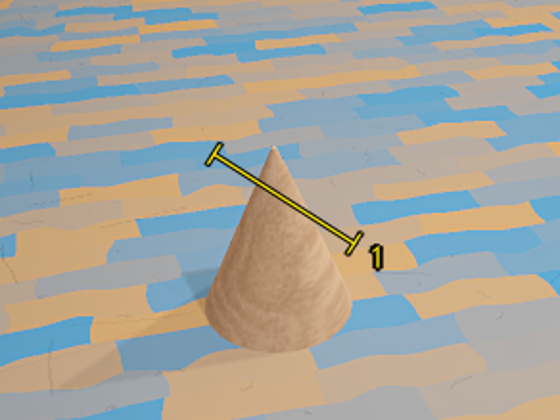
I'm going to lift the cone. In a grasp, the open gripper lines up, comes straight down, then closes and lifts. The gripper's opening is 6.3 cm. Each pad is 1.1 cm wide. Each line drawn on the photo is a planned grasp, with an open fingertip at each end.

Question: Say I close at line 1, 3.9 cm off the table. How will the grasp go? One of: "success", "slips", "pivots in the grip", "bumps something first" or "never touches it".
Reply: success
